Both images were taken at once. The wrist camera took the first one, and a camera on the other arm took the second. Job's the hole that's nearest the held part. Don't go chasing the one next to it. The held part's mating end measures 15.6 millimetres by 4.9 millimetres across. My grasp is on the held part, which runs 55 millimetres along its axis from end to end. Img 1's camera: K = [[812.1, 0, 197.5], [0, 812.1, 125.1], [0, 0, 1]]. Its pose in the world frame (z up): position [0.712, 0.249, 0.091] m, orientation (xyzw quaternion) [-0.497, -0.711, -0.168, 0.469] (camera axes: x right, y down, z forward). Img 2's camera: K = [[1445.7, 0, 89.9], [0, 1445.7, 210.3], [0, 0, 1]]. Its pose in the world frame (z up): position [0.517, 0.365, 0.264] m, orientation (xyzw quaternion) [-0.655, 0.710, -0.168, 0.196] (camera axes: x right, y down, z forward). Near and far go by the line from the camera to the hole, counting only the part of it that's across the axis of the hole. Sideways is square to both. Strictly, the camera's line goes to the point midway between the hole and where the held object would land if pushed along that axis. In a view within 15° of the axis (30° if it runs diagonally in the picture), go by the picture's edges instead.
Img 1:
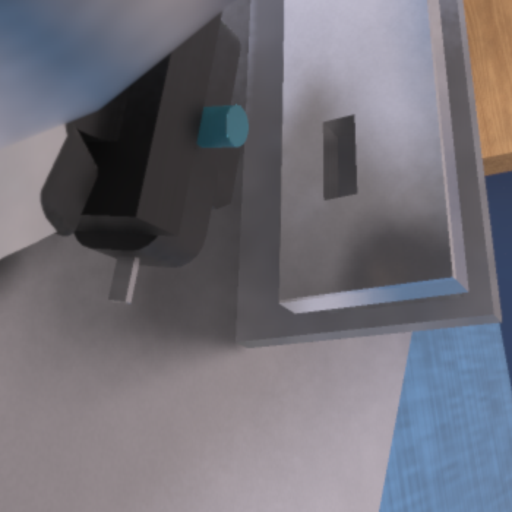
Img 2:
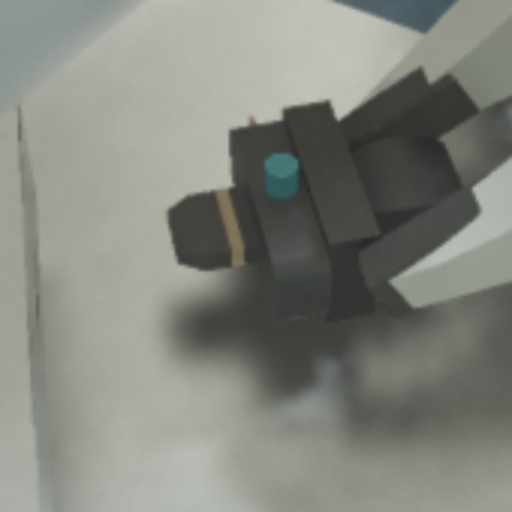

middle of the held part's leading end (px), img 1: [228, 173]
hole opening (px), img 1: [339, 156]
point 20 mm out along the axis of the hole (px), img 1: [292, 109]
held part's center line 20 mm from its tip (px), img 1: [160, 132]
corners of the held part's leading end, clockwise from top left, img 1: [225, 144], [241, 143], [231, 203], [214, 203]
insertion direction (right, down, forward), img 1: [0.55, 0.45, 0.70]
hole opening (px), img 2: [36, 288]
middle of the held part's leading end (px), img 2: [171, 237]
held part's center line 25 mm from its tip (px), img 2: [300, 214]
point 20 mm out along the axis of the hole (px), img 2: [147, 279]
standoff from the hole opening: 0.0255 m
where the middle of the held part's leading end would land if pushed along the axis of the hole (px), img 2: [38, 248]
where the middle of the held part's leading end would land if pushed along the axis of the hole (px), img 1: [296, 226]

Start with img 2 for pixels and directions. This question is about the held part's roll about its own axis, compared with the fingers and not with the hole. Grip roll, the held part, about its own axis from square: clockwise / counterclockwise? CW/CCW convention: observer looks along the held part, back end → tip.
counterclockwise

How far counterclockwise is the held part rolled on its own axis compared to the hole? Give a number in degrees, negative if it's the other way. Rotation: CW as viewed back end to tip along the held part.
-12

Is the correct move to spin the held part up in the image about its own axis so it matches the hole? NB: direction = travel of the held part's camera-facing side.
no

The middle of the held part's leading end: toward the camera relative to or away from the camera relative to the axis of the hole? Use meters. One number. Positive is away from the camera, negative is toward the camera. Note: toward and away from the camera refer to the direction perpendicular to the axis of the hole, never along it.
0.0145

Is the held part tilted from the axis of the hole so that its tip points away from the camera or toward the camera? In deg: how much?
3° toward

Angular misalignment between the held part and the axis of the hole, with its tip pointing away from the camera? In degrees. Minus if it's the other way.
-3
